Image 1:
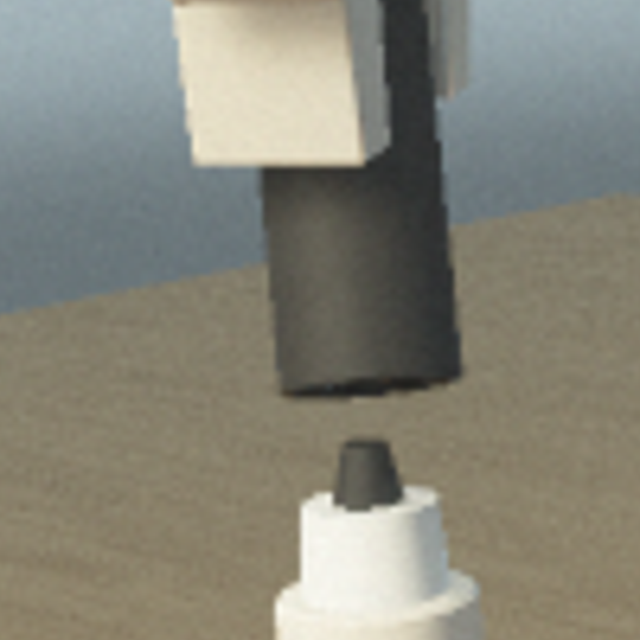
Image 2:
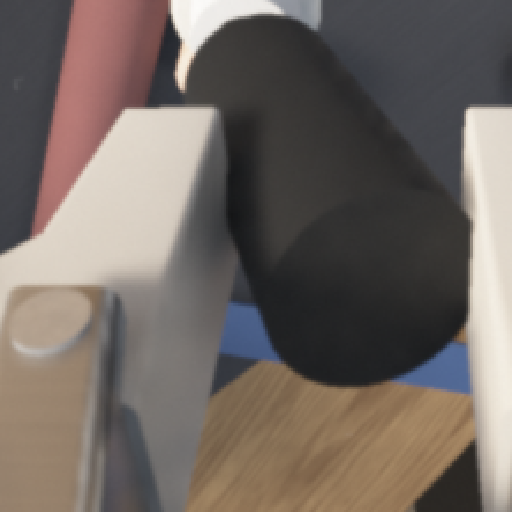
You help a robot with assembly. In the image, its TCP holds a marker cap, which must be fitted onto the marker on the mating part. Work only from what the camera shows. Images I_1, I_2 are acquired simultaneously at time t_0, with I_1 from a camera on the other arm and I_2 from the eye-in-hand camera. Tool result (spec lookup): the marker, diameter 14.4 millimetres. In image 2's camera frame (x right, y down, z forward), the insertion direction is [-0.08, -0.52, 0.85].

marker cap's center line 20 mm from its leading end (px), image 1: [351, 183]
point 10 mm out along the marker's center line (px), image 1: [356, 338]
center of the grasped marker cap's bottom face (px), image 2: [261, 86]
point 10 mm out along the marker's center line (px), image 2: [236, 110]
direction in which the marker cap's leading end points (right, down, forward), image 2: [-0.33, -0.40, 0.86]
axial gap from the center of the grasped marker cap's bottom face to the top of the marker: 4.6 mm
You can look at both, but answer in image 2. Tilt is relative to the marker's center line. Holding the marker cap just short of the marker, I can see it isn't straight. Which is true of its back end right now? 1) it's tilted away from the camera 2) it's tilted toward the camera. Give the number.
2
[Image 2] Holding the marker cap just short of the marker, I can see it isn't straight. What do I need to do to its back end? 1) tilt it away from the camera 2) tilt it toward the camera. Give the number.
1
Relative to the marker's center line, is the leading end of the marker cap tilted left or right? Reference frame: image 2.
left
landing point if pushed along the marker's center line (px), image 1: [375, 436]
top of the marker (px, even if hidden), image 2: [241, 65]
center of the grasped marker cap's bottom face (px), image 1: [371, 388]
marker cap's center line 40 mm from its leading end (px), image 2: [378, 290]
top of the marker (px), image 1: [364, 442]
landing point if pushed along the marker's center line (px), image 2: [262, 66]
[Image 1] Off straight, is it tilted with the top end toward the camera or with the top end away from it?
Top away
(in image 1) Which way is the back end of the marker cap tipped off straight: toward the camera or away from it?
The back end is tipped away from the camera.
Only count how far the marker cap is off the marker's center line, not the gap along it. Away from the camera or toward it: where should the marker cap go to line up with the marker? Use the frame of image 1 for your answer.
Toward it
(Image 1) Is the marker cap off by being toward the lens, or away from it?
Away from the lens, 2.3 mm.
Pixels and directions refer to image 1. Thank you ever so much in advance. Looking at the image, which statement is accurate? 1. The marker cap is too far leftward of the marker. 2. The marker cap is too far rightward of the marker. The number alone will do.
2
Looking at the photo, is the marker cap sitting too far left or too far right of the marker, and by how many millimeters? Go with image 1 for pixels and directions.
Too far right, 1.1 mm
